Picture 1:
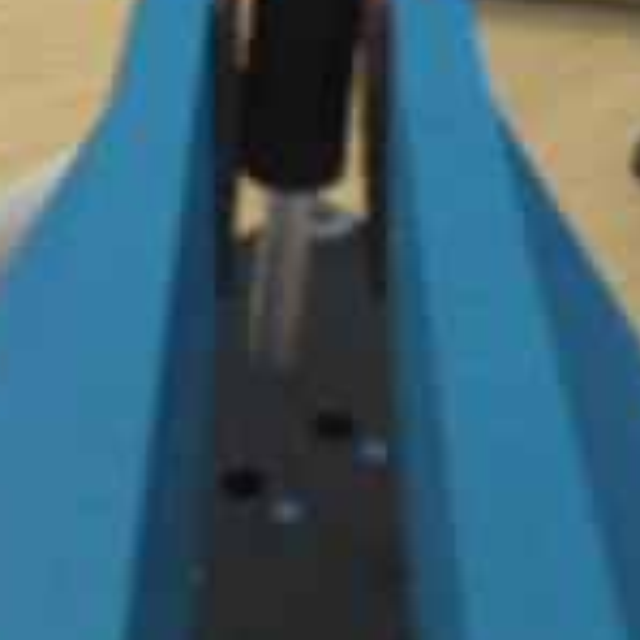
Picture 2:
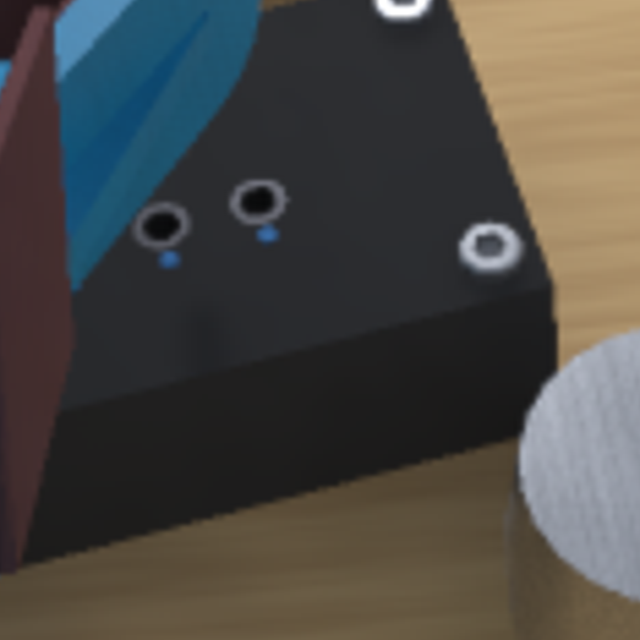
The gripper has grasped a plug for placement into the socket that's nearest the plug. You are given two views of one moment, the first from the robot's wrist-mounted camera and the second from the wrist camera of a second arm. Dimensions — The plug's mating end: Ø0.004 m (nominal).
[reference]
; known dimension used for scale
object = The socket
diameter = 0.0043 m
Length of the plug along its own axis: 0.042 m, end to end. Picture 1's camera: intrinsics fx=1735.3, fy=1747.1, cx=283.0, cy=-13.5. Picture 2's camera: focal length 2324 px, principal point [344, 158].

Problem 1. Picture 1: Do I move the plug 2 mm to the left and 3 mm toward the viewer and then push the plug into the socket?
No. Swing the plug's back end 2.7° to the left, pivoting on its bottom. Then make that move, and slide it straight in.

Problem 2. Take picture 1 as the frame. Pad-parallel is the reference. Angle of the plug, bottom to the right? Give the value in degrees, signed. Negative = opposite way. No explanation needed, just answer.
-5.1
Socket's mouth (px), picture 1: [243, 485]
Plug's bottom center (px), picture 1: [273, 356]
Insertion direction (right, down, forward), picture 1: [-0.03, 0.91, 0.40]
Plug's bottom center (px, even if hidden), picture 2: [173, 154]
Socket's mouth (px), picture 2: [161, 226]
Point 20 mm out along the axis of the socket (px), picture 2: [130, 111]
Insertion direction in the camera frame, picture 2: [0.10, 0.62, 0.78]
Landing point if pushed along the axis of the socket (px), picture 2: [189, 216]
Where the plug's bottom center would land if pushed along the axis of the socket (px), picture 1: [268, 466]

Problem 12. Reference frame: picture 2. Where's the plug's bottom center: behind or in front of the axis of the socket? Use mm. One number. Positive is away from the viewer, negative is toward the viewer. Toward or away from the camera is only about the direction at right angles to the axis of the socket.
0
